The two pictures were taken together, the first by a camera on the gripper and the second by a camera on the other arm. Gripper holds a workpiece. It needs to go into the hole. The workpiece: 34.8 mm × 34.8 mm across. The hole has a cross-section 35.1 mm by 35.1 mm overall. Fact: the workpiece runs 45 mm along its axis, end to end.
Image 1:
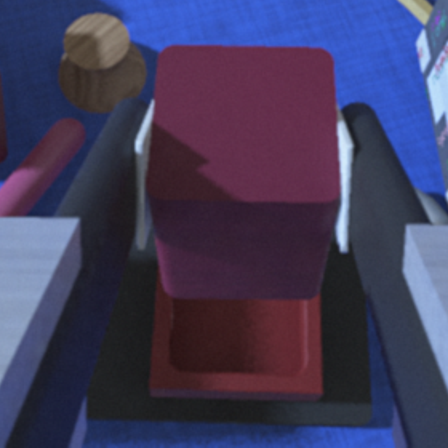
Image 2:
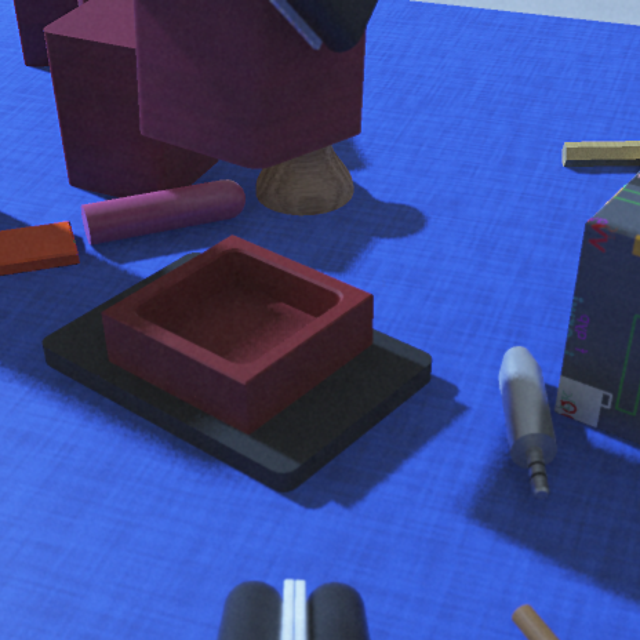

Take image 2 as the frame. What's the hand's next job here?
Tilt the workpiece's tail end 3° left and 8° closer to the camera, pivoting on its lower end. Move the workpiece 5 mm left and 7 mm closer to the camera. Then push it straight in.
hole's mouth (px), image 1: [238, 302]
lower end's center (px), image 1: [242, 226]
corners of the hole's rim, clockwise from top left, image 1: [176, 236], [303, 240], [305, 374], [167, 370]
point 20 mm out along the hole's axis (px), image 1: [243, 282]
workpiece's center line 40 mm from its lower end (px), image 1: [244, 132]
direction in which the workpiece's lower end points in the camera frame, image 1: [-0.01, 0.61, 0.79]
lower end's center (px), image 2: [251, 131]
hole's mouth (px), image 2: [238, 302]
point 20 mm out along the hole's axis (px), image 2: [233, 222]
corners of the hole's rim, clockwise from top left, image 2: [128, 309], [233, 246], [347, 295], [243, 366]
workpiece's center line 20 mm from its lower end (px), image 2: [251, 31]
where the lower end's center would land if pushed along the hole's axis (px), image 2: [258, 284]
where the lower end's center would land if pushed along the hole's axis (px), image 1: [234, 270]
